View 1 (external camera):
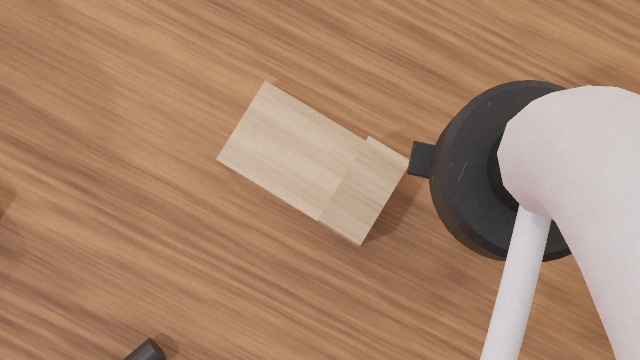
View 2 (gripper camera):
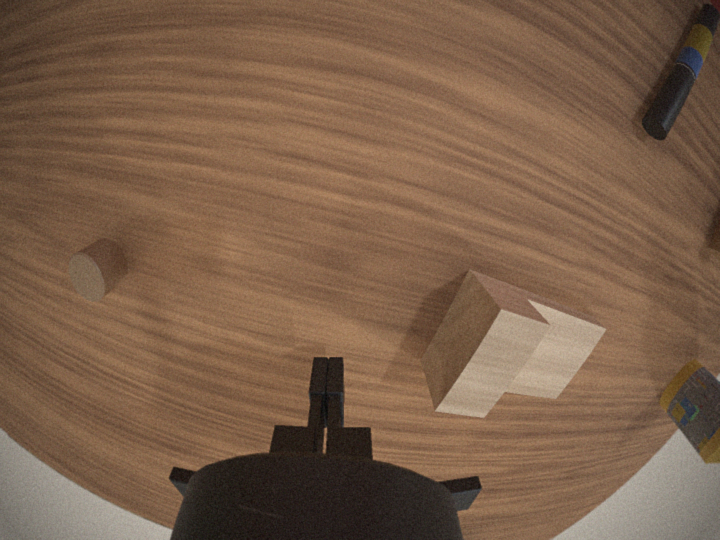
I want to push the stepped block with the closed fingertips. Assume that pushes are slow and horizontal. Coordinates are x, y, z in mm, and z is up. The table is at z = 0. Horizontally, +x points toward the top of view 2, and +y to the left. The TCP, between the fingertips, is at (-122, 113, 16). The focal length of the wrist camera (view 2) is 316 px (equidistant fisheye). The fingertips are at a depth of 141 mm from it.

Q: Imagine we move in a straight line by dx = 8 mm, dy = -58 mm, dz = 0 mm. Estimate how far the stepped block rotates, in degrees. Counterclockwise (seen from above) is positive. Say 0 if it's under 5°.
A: 0

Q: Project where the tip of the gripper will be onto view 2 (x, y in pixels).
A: (454, 357)

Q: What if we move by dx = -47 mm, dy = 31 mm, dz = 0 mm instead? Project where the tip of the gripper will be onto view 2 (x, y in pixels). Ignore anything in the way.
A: (280, 432)

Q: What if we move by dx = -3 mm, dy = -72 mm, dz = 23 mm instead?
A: (492, 405)

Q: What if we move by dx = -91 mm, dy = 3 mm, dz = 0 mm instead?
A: (333, 471)
